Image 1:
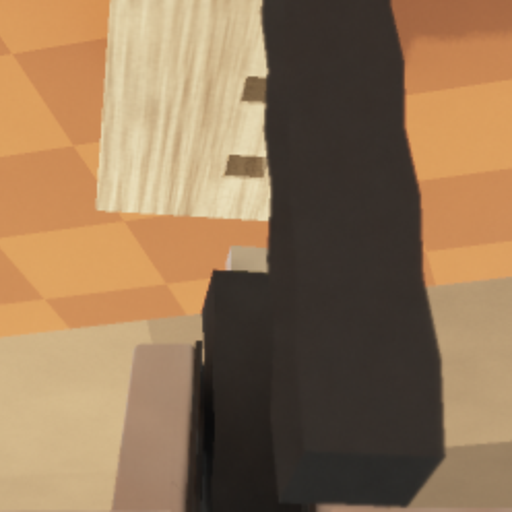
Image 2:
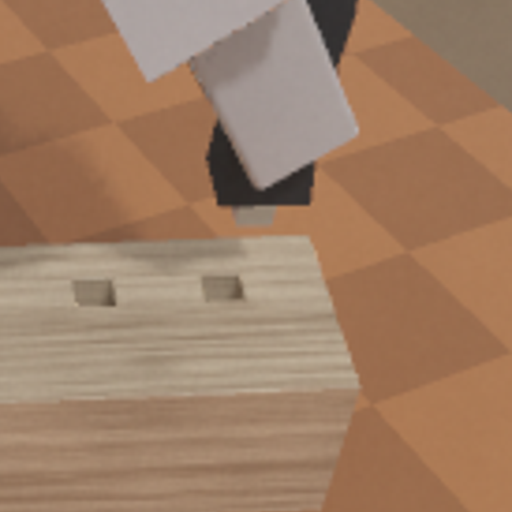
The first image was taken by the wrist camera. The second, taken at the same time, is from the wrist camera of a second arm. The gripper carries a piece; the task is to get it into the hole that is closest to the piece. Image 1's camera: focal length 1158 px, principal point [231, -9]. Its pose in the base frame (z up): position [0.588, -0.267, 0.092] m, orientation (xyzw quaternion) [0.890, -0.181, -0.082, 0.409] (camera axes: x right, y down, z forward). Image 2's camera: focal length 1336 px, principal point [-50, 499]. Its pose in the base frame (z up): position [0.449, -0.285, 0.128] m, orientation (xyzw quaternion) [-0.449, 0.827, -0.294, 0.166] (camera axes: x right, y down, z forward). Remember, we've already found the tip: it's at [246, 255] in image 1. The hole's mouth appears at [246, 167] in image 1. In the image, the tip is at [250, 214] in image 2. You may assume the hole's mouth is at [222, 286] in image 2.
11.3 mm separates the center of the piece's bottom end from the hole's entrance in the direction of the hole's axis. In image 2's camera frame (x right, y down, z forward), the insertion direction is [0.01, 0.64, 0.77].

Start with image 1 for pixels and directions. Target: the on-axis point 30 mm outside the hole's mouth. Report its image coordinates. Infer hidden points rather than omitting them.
[249, 400]
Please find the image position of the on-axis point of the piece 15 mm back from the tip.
[247, 374]
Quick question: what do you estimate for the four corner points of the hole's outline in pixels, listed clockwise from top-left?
[229, 155], [269, 158], [263, 179], [224, 177]
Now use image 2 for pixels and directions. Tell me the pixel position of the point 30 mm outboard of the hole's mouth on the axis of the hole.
[262, 81]
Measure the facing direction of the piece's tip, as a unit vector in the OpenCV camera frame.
[0.02, 0.64, 0.77]
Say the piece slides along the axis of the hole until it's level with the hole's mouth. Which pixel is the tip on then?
[236, 285]
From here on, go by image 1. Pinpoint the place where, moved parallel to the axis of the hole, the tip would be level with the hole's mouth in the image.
[245, 175]
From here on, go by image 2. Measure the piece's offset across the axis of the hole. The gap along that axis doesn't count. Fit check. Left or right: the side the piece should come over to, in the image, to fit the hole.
Left
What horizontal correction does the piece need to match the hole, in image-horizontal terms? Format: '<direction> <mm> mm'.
left 1.7 mm
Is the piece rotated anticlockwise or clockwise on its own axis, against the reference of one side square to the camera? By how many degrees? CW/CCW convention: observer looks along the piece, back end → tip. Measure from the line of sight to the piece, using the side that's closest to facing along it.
Hard to tell from this view: probably between 7° anticlockwise and 45° anticlockwise. I'd look again from closer, or from another side.
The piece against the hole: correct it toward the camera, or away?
toward the camera
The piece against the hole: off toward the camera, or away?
away
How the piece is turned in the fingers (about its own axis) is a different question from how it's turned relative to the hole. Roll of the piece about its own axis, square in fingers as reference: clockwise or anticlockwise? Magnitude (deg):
9° clockwise
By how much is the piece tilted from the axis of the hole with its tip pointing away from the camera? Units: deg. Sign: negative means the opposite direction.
0
